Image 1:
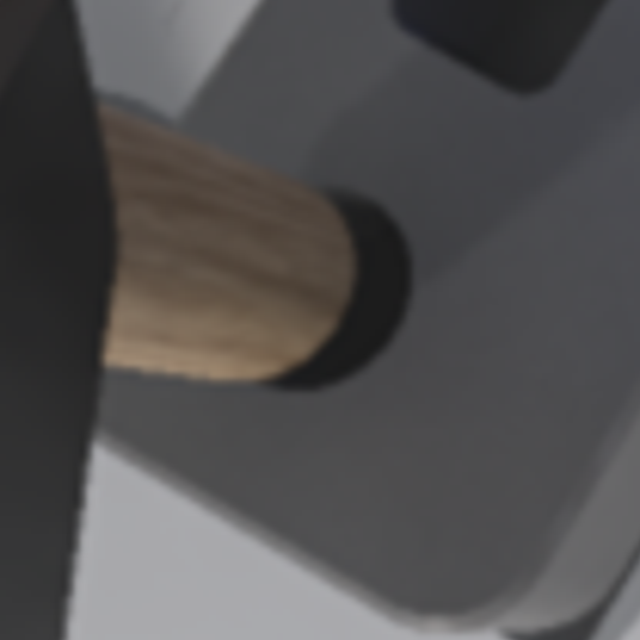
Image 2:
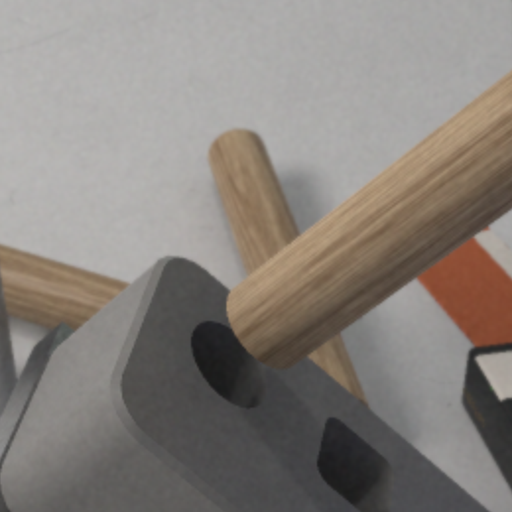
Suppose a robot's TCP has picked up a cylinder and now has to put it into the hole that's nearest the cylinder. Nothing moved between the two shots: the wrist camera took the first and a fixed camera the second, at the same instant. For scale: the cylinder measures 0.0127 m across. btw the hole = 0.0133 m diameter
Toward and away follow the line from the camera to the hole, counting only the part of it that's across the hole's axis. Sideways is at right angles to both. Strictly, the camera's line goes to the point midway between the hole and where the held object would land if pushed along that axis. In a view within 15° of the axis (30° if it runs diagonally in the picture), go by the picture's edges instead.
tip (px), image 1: (249, 275)
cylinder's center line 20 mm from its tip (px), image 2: (371, 245)
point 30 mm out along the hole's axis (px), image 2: (391, 238)
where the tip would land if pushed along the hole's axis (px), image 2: (227, 355)
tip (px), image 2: (264, 326)
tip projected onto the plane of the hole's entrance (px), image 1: (288, 287)

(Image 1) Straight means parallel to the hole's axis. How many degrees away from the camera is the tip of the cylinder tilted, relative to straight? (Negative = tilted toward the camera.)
3°

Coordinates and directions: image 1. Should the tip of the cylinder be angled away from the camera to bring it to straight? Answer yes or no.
no

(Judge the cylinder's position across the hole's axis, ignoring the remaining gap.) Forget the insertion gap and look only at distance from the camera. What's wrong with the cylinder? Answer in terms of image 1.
Too far from the camera.

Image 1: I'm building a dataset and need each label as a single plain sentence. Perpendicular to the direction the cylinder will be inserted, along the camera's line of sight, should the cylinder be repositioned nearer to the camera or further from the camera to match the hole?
It should be repositioned nearer to the camera.
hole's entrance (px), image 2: (229, 364)
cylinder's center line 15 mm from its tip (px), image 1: (171, 255)
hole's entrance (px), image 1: (310, 286)

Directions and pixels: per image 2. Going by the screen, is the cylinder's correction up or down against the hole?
The correction is down on the screen.

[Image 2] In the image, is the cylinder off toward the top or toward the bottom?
Top
